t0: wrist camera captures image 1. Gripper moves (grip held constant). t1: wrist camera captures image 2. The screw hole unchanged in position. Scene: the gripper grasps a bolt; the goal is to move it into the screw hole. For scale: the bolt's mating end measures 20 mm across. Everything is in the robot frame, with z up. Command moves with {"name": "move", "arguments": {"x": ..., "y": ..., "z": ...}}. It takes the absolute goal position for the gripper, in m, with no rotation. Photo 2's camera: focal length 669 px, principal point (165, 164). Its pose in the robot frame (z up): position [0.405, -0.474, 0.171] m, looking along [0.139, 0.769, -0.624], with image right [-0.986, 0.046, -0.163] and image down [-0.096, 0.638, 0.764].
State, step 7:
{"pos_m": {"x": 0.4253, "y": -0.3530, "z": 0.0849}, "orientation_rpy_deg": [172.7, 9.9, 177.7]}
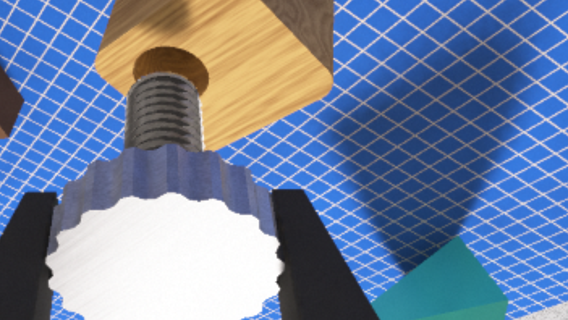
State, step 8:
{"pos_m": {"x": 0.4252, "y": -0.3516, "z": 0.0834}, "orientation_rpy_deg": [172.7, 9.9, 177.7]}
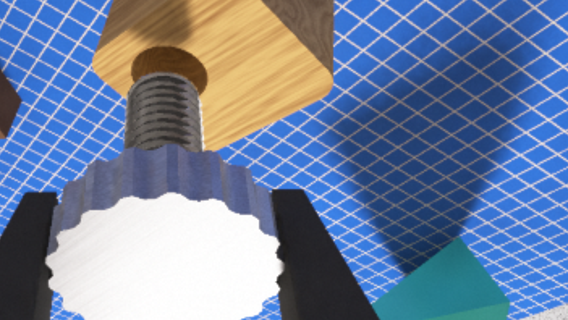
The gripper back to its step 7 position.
{"name": "move", "arguments": {"x": 0.4253, "y": -0.3530, "z": 0.0849}}
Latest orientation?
[172.7, 9.9, 177.7]
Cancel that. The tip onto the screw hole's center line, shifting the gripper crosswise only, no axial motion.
{"name": "move", "arguments": {"x": 0.4252, "y": -0.3514, "z": 0.0834}}
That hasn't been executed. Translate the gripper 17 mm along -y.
{"name": "move", "arguments": {"x": 0.4252, "y": -0.3686, "z": 0.0834}}
